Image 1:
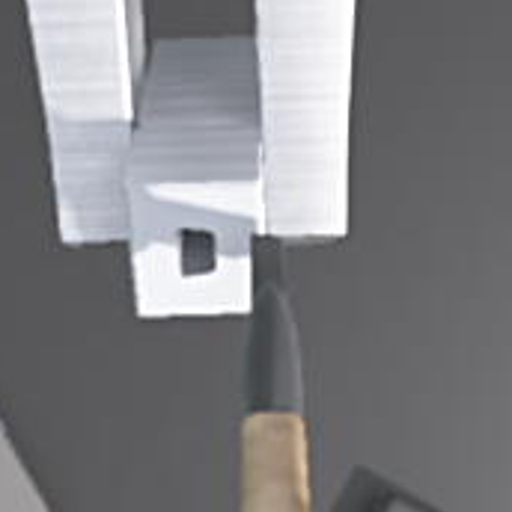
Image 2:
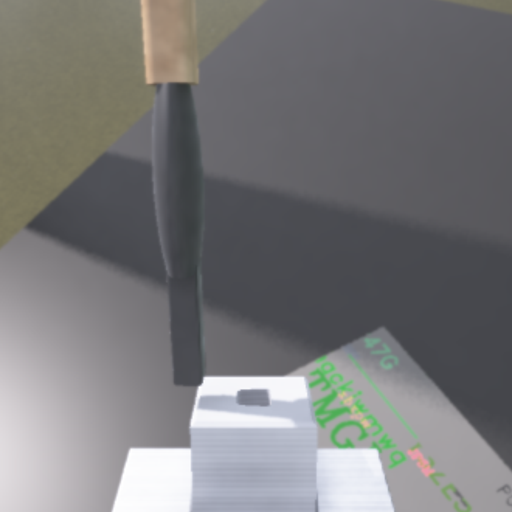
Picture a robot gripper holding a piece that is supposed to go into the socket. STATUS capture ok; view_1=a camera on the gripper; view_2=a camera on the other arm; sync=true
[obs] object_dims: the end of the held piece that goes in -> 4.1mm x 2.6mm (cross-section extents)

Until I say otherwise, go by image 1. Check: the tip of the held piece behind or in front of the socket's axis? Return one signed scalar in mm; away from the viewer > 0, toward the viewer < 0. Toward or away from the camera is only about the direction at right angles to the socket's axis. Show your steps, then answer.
Image 1: tip at [267, 254], socket at [196, 252]
Image 2: tip at [190, 378], socket at [253, 397]
Let g be the gap along the axis, d the offset away from image 1's camera, and s the offset to the right in image 1
s ≈ 5.5 mm
In image 1 it looks -0.5 mm out along the axis: 0.51 g + 0.86 d - 0.04 s = -0.5
In image 2 it looks 1.6 mm out along the axis: 0.94 g + 0.35 d + 0.04 s = 1.6
Solving: g = 2.0 mm, d = -1.5 mm
Answer: -1.5
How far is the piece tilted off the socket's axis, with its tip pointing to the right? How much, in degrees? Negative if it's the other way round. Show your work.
Tip at [267, 254]
20 mm back along its center line: [272, 404]
If it were straight, that would be at [262, 408]
The difference has a component of 9.0 px to the right
At about 15.3 px/mm, that's 9.0 / 15.3 = 0.6 mm
Its back end leans asin(0.6 / 20) = 2° that way, so its tip points to the left
Answer: -2
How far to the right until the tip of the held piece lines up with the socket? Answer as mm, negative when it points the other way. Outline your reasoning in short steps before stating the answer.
Tip at [267, 254], socket at [196, 252]
Gap along the axis ≈ 2.0 mm
Pushed straight in, it lands at [267, 241]
Its miss has a component of 70.3 px to the right
Scale that way ≈ 12.7 px/mm
Offset = 70.3 / 12.7 = 5.5 mm
Answer: -5.5
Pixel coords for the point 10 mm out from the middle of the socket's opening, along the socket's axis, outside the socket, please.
[188, 321]
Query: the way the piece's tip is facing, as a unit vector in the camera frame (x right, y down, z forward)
[-0.02, -0.51, 0.86]
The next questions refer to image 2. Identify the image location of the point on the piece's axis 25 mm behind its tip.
[173, 86]
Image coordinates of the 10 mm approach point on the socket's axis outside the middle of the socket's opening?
[253, 289]
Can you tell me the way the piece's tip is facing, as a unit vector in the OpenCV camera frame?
[0.03, 0.97, 0.24]
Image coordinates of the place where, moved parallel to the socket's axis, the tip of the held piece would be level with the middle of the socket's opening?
[190, 400]
